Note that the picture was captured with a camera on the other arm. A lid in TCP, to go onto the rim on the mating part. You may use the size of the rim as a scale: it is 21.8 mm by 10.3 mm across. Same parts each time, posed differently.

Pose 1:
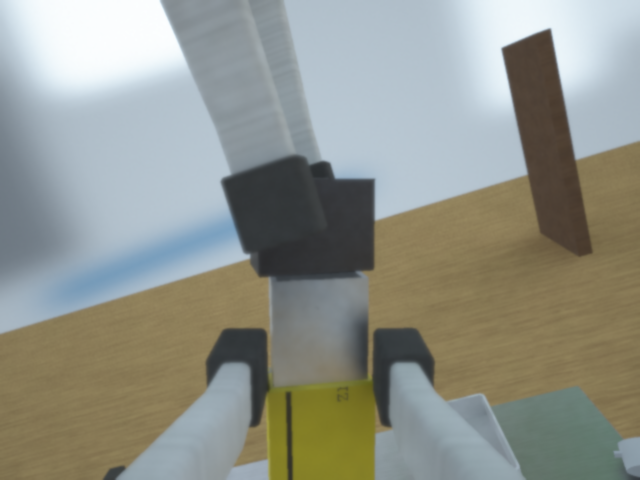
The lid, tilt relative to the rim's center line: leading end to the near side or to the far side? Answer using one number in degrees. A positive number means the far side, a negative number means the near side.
0.2
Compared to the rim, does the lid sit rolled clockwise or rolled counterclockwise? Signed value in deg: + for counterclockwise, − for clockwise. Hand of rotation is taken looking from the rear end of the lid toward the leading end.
6.1
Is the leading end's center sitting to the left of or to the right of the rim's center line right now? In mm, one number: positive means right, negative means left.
-1.6
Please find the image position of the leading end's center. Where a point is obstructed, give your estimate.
(310, 268)
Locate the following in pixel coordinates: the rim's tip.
(317, 275)

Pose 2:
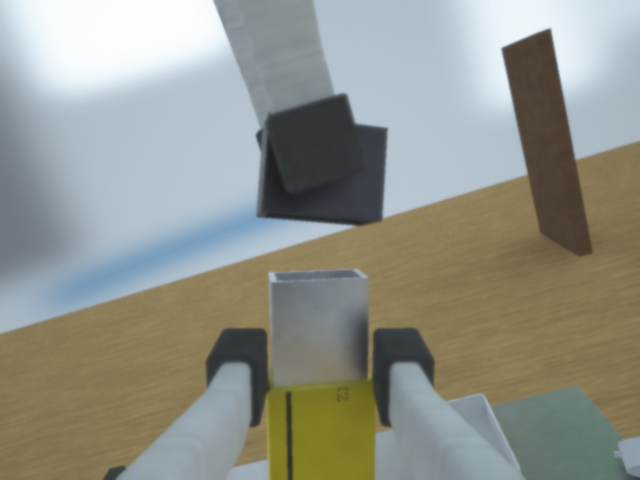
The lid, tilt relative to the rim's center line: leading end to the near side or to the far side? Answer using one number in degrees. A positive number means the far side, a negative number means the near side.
-11.0
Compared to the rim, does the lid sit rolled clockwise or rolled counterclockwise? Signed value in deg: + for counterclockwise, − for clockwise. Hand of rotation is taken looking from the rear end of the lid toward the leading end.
2.4
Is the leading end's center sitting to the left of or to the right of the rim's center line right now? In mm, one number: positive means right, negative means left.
0.0
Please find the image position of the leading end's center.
(316, 219)
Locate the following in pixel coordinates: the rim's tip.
(317, 275)

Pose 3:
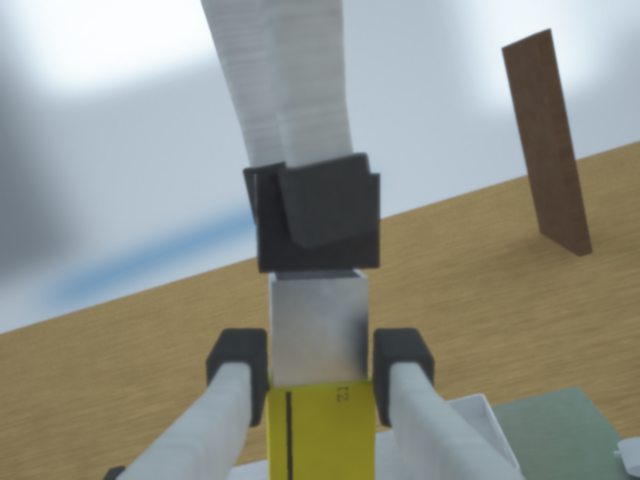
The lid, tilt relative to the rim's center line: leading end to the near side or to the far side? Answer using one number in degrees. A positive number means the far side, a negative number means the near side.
0.0
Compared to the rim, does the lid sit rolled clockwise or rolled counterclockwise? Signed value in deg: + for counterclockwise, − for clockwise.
0.0
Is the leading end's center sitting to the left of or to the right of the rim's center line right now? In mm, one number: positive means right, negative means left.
-0.4
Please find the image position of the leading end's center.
(315, 265)
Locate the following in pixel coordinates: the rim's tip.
(317, 275)

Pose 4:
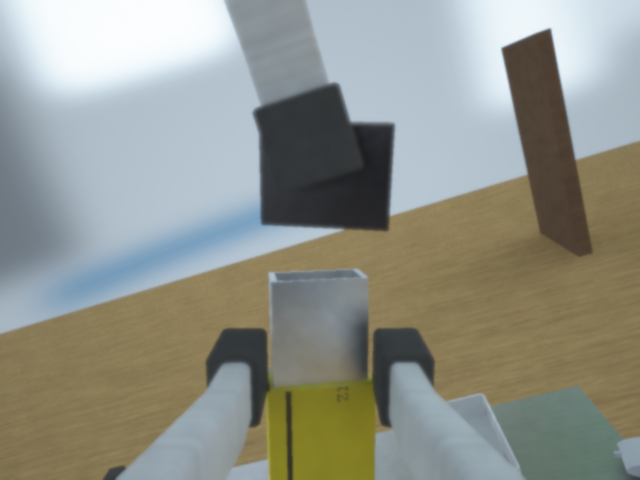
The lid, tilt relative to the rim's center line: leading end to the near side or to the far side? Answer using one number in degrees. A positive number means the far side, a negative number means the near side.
8.5
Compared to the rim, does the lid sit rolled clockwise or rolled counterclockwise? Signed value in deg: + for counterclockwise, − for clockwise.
-17.3
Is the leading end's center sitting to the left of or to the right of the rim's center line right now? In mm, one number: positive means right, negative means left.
2.6
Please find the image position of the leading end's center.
(328, 220)
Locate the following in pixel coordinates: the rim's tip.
(317, 275)

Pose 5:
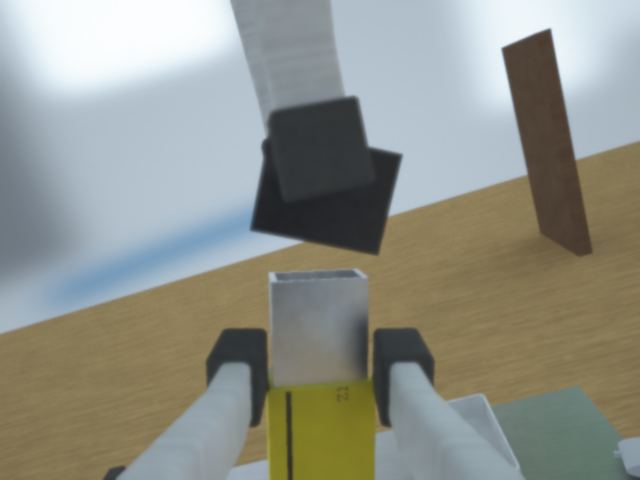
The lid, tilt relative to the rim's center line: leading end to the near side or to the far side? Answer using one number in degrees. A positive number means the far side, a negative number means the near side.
2.6
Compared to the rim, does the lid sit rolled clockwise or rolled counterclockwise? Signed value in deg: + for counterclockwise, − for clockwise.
-4.5
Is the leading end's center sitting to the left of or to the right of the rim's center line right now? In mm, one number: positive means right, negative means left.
-0.9
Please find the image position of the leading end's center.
(312, 237)
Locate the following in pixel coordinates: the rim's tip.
(317, 275)

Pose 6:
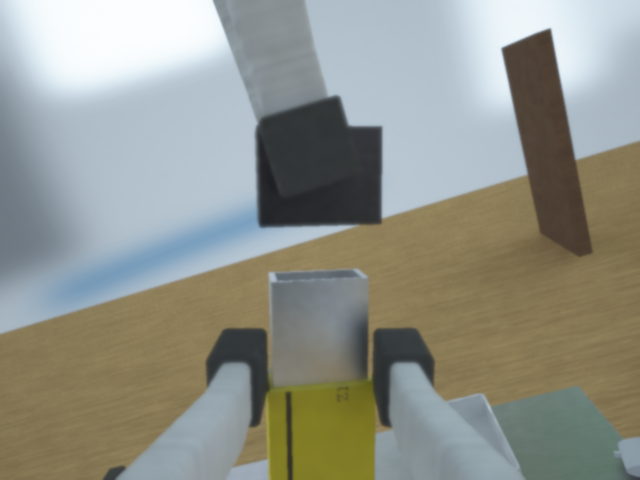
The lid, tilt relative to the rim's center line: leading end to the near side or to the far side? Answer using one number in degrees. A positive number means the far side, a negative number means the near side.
0.0
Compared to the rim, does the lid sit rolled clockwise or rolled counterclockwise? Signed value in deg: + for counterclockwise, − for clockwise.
0.0
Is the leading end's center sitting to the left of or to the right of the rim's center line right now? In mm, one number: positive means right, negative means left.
0.0
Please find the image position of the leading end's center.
(316, 223)
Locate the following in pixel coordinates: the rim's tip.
(317, 275)

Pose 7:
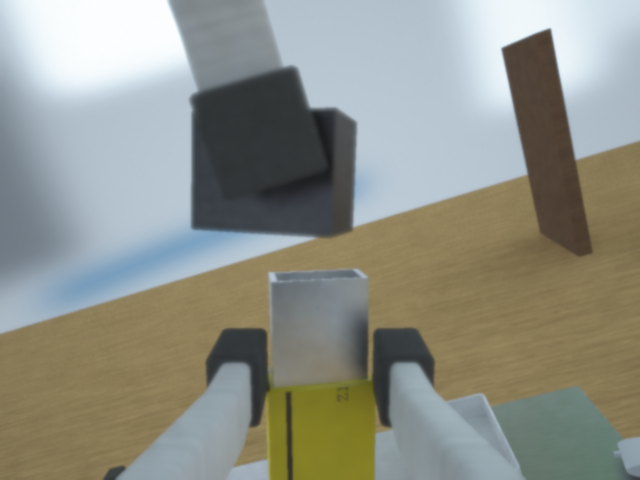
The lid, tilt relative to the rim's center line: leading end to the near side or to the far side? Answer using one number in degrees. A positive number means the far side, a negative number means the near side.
-1.7
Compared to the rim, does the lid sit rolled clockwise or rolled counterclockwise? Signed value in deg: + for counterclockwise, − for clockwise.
-27.2
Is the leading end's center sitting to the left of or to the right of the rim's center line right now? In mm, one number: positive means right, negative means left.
-8.6
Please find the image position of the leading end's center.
(274, 230)
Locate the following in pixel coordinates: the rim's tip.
(317, 275)

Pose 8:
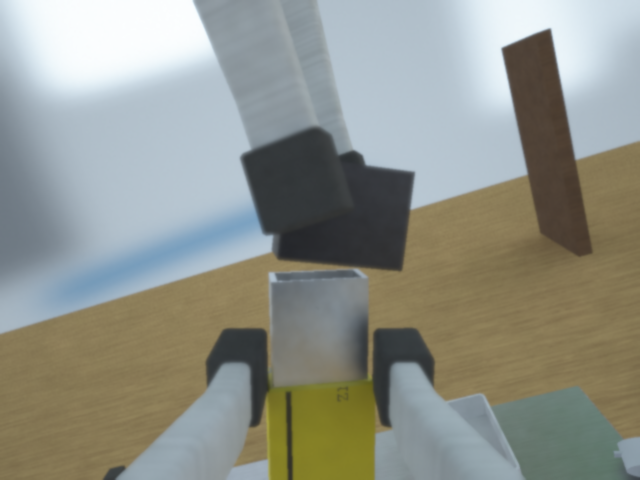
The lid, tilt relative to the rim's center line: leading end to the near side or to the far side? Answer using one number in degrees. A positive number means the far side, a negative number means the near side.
-3.6
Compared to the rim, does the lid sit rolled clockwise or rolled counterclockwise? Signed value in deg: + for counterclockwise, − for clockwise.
0.7
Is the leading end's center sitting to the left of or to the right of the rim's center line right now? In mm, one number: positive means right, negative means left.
3.8
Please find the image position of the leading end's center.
(333, 261)
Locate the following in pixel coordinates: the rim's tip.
(317, 275)
